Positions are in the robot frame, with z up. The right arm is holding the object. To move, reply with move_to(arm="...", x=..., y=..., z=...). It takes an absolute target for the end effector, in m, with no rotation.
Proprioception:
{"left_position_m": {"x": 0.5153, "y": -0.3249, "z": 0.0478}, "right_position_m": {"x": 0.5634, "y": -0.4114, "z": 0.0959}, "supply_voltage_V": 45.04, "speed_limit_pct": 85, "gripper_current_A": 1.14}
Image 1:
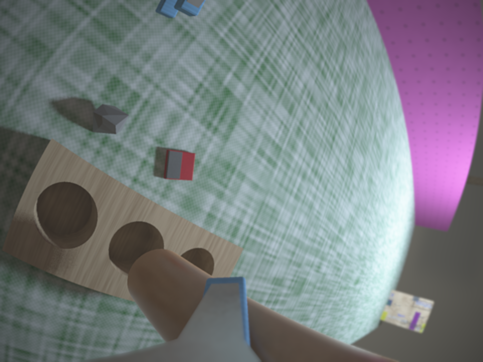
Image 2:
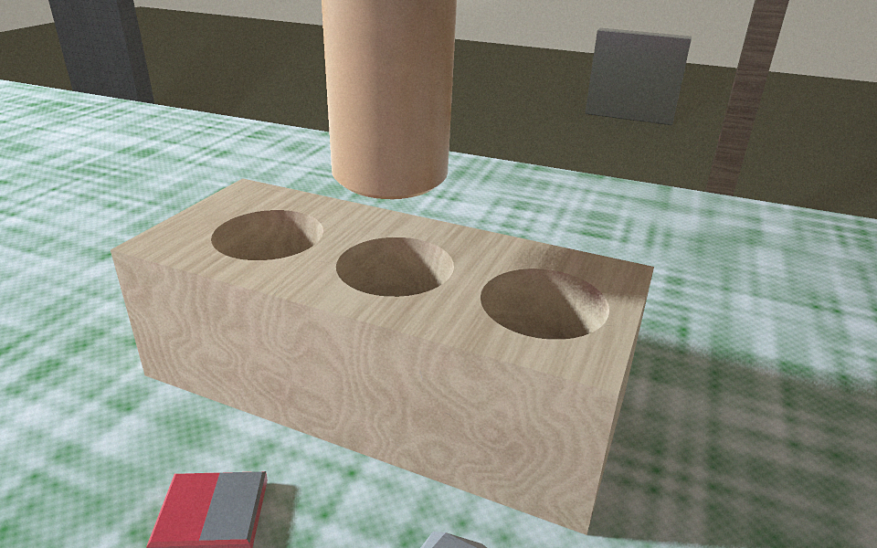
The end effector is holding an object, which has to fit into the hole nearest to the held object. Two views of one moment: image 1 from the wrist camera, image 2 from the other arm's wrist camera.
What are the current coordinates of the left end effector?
{"x": 0.5153, "y": -0.3249, "z": 0.0478}
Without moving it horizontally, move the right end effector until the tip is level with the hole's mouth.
move_to(arm="right", x=0.5634, y=-0.4114, z=0.0767)
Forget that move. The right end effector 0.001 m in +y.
move_to(arm="right", x=0.5634, y=-0.4104, z=0.0959)
